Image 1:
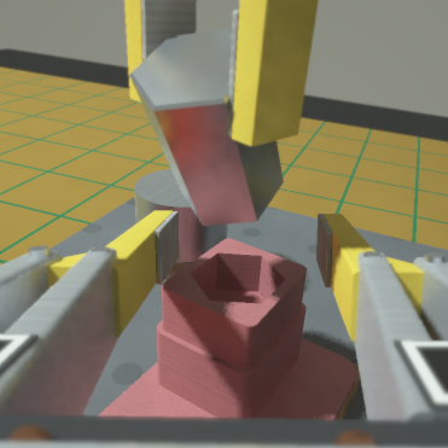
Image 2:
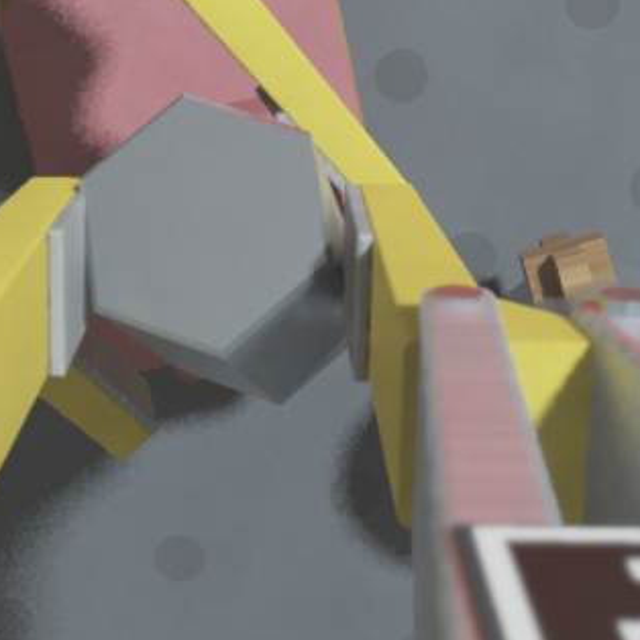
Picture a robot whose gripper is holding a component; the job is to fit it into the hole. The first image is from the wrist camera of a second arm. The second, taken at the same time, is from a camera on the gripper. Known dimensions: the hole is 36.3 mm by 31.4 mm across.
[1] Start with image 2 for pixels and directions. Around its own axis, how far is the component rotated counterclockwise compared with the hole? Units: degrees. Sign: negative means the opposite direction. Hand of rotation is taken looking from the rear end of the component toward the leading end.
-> -1
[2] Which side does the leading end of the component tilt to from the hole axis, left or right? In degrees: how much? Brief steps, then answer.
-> Leading end at (263, 298)
50 mm back along its center line: (203, 221)
If it were straight, that would be at (258, 416)
The difference has a component of 67.2 px left
At about 7.86 px/mm, that's 67.2 / 7.86 = 8.5 mm
Its rear end leans asin(8.5 / 50) = 10° that way, so its leading end points right
Final answer: right, 10°
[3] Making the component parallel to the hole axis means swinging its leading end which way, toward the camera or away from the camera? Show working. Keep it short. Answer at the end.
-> Leading end at (263, 298)
50 mm back along its center line: (203, 221)
If it were straight, that would be at (258, 416)
The difference has a component of 174.6 px toward the camera
At about 7.54 px/mm, that's 174.6 / 7.54 = 23.2 mm
Its rear end leans asin(23.2 / 50) = 28° that way, so its leading end points away from the camera
Final answer: toward
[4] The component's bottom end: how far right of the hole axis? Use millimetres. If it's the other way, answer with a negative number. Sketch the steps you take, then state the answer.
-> Leading end at (263, 298), hole at (251, 257)
Gap along the axis ≈ 36.4 mm
Pushed straight in, it lands at (265, 242)
Its miss has a component of 13.8 px right
Scale that way ≈ 5.18 px/mm
Offset = 13.8 / 5.18 = 2.7 mm
Final answer: 2.7
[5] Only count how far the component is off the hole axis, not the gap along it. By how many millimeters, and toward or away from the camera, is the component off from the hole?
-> 3.2 mm toward the camera.
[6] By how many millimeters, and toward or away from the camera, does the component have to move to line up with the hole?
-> 3.2 mm away from the camera.
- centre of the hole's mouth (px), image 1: (238, 276)
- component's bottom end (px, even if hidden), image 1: (232, 188)
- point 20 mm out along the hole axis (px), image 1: (241, 230)
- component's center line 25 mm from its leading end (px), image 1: (216, 136)
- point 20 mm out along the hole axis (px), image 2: (248, 287)
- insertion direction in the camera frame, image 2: [0.00, -0.18, 0.98]
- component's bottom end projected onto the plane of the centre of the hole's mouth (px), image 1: (227, 276)
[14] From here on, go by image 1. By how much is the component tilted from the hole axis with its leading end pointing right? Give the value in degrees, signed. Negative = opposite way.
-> 13
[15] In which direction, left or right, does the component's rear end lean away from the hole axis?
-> left
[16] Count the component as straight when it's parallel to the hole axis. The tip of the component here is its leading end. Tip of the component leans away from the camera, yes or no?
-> Yes
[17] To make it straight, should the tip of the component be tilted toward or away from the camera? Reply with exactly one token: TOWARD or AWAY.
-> TOWARD
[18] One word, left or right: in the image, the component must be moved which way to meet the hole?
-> right
